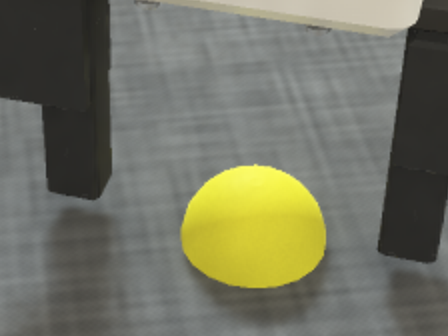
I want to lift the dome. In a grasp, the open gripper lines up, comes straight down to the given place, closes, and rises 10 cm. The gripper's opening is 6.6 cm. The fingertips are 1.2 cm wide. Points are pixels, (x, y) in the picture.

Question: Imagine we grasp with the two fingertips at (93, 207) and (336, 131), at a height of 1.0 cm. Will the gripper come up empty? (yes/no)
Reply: yes
